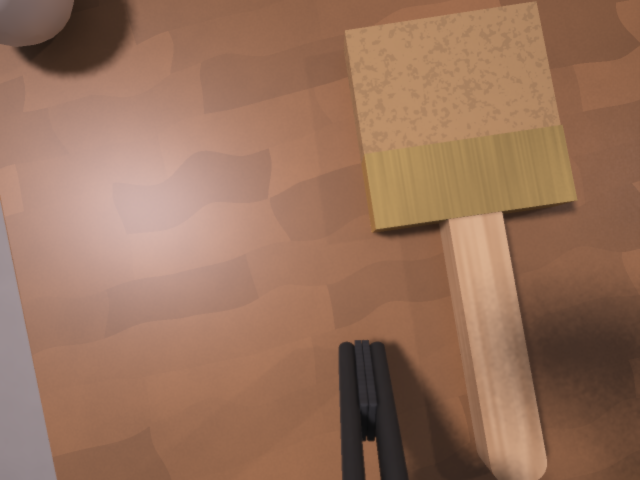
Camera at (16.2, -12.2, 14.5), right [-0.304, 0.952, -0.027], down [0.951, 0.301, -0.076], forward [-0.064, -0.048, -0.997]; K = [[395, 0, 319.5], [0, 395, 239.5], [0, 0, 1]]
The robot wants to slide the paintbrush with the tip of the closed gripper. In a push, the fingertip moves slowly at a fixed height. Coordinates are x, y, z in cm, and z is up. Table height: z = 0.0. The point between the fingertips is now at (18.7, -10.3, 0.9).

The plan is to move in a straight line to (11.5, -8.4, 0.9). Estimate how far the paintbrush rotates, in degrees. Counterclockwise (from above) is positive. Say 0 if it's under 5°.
0

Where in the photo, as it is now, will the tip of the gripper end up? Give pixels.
(475, 174)

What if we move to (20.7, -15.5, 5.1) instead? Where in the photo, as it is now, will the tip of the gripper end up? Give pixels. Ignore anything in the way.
(138, 410)

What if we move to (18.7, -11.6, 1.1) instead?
(325, 345)

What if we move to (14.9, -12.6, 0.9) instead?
(330, 230)
